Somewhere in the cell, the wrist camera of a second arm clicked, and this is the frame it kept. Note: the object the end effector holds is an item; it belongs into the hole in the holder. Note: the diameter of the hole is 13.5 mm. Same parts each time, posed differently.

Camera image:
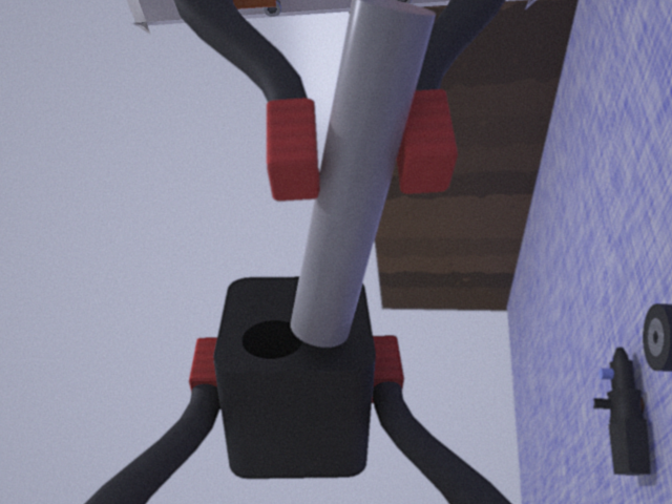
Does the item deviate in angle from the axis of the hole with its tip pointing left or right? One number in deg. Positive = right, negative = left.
-10

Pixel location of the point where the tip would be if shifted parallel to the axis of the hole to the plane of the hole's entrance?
(319, 339)

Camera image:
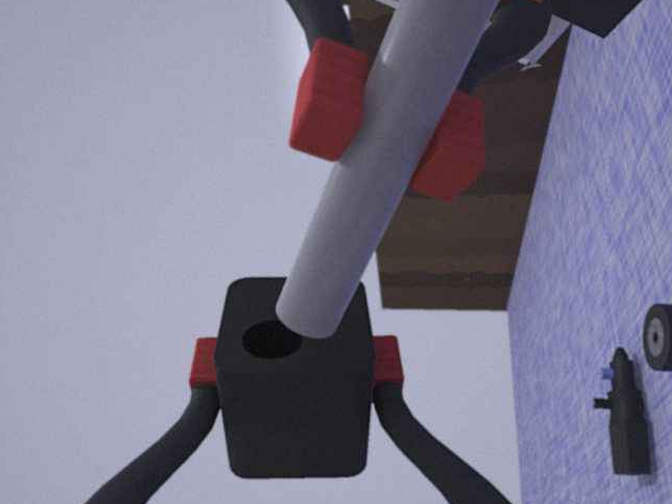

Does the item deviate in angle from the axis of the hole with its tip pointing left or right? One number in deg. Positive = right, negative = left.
-21

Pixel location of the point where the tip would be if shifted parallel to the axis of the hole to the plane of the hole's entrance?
(307, 357)
